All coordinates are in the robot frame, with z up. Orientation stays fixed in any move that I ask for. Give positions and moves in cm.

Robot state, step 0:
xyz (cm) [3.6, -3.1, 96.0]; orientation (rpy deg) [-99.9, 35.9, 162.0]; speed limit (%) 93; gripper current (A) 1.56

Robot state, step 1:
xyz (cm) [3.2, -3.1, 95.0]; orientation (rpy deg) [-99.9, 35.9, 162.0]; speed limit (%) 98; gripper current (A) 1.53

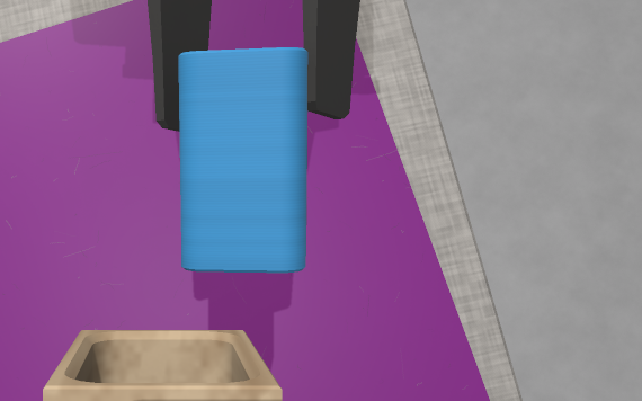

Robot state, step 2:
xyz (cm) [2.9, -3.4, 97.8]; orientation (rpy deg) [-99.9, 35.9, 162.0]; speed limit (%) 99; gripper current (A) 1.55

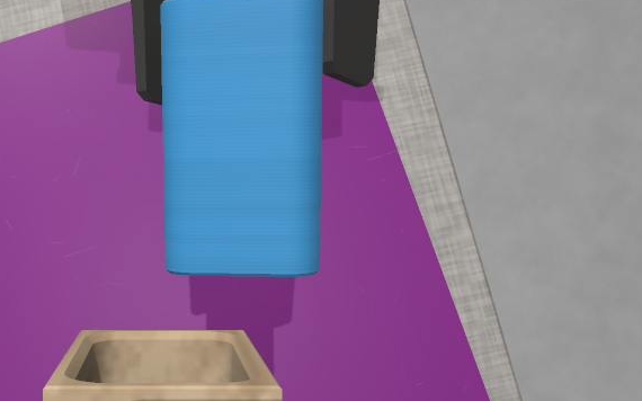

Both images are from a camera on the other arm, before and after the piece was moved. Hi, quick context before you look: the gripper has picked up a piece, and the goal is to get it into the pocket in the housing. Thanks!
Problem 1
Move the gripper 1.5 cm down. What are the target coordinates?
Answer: [2.9, -3.4, 96.3]
